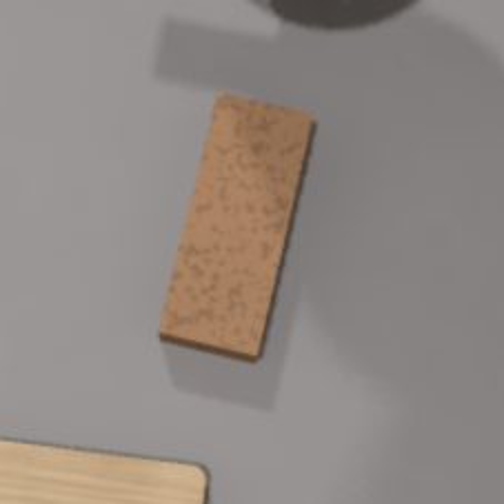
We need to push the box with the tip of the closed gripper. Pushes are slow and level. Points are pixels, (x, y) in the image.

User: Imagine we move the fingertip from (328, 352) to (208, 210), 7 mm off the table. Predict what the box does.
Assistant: It slides, and turns clockwise by about 35° (seen from above).
